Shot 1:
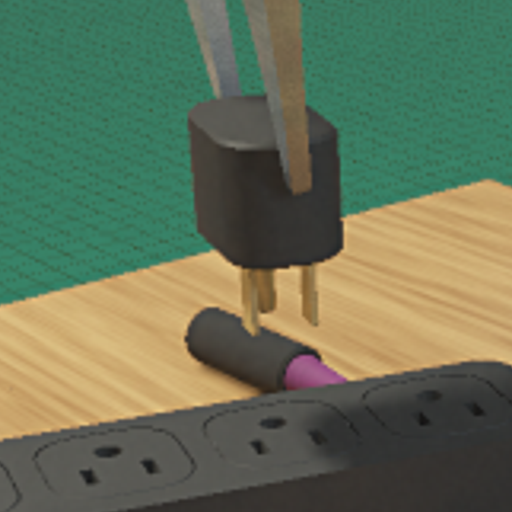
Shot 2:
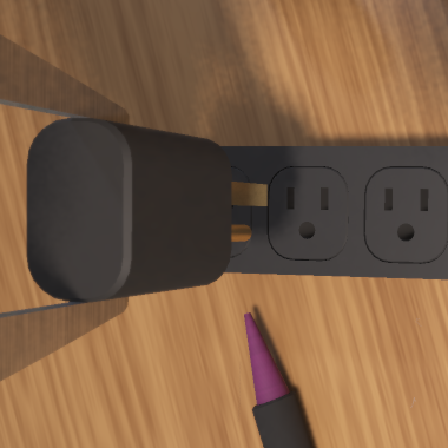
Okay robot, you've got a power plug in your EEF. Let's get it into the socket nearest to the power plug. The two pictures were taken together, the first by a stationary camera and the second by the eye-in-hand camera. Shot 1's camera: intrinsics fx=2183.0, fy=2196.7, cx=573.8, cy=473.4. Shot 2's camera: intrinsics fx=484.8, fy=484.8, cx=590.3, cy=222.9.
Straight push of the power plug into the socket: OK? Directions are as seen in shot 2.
Yes. It's lined up and straight, so push it straight in.
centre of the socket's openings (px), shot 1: (281, 432)
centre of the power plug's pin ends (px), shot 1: (274, 318)
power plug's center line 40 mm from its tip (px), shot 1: (262, 131)
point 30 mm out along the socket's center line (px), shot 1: (273, 300)
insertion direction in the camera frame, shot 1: [0.00, 0.91, 0.42]
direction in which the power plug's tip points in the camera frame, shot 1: [0.00, 0.91, 0.42]
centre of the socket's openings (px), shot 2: (307, 213)
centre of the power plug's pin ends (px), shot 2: (245, 212)
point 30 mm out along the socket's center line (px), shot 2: (233, 211)
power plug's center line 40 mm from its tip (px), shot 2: (89, 210)
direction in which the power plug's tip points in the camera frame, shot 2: [0.12, -0.01, 0.99]
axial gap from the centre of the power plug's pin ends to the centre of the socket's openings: 25.7 mm
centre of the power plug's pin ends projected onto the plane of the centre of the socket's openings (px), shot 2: (307, 214)
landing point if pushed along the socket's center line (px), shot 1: (281, 432)
